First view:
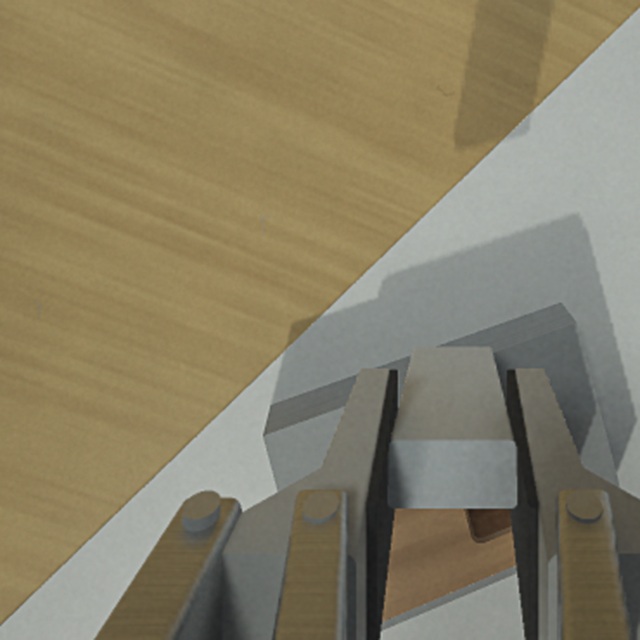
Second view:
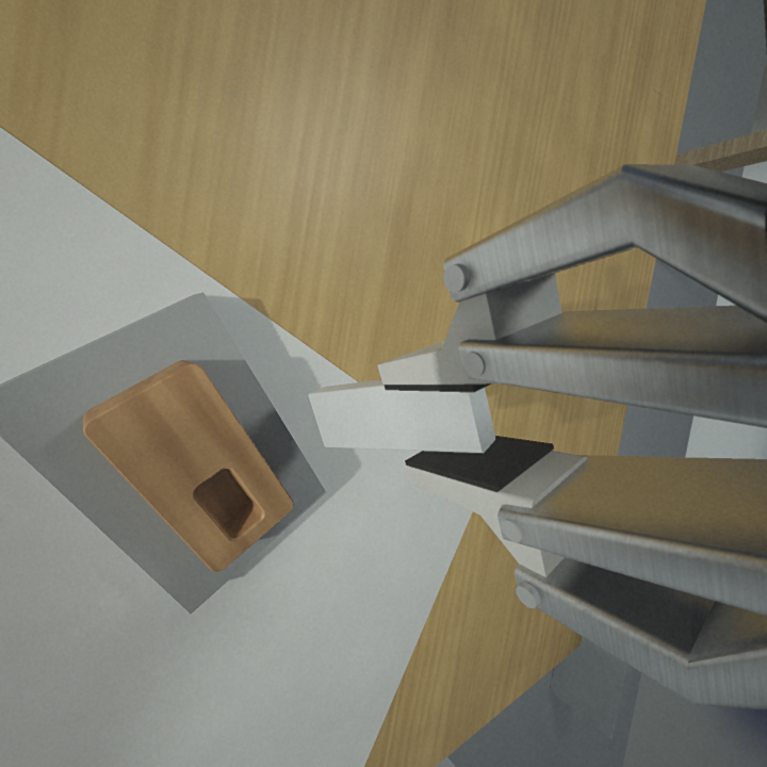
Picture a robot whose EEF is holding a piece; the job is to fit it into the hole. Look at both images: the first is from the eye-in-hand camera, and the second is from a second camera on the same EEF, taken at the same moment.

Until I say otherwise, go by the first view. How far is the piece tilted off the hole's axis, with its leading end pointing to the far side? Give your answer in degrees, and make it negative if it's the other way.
16
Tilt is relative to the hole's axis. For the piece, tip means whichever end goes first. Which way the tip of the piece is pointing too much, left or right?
It points too much to the right.
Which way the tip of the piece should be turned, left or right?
It should be turned to the left.
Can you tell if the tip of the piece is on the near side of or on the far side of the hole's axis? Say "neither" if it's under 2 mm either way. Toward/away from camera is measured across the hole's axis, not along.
Near side
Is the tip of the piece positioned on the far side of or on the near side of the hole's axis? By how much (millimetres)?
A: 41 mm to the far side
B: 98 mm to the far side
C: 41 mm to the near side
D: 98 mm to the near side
C
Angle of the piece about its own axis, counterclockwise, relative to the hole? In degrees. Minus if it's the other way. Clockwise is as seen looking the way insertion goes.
-16
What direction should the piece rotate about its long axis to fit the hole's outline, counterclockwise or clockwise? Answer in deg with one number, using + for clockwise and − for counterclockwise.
-16
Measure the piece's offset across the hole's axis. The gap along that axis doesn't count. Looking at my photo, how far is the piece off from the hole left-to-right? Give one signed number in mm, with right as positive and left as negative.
-4 mm
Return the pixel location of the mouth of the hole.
[512, 503]
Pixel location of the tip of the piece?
[452, 366]
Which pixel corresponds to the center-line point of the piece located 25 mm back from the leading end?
[452, 400]
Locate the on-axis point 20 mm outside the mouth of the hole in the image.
[534, 572]
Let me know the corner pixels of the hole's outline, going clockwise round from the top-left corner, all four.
[464, 498], [547, 465], [559, 509], [476, 543]
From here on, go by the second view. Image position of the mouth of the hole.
[231, 505]
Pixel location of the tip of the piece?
[325, 416]
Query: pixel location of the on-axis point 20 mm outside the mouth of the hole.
[253, 533]
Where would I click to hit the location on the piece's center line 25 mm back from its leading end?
[378, 414]
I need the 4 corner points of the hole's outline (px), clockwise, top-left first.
[192, 492], [228, 466], [265, 515], [234, 542]
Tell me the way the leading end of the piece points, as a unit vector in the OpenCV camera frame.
[-0.76, 0.09, 0.64]
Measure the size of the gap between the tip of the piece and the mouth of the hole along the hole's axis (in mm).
3 mm
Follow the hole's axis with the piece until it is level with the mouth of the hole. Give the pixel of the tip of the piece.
[322, 415]
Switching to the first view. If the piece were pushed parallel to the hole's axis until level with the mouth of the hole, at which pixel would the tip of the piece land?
[450, 360]
